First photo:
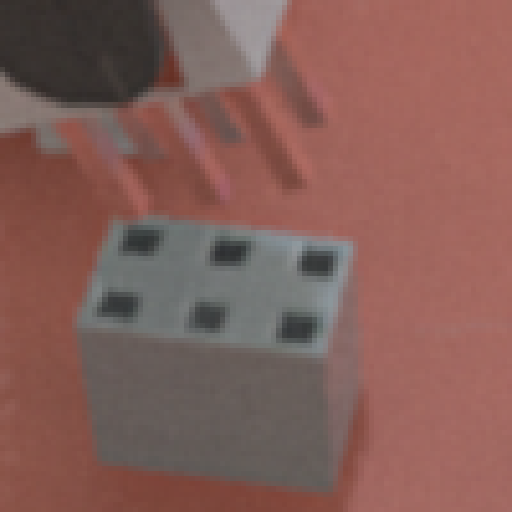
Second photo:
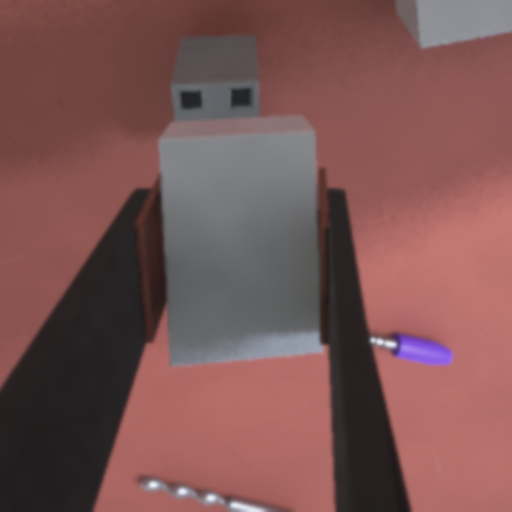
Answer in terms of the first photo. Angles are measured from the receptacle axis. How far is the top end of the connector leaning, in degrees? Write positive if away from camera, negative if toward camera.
+8°
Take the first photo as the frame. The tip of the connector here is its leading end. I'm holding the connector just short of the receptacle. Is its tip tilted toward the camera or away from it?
Toward the camera.
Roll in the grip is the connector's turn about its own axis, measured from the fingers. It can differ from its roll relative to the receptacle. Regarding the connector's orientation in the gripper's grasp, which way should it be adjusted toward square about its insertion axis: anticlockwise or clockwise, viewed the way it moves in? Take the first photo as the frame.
Clockwise
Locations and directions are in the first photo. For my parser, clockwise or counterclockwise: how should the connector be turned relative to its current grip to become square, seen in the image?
clockwise
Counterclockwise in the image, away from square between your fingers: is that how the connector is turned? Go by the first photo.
Yes
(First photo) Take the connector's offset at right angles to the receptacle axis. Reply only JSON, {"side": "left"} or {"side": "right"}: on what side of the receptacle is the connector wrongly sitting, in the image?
{"side": "right"}
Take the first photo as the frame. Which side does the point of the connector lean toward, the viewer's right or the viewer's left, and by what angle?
The viewer's right, 22°
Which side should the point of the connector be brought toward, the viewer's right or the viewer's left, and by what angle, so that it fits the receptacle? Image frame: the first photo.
The viewer's left, 22°
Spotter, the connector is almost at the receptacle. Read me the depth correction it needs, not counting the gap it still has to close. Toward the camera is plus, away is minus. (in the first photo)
+4.7 mm
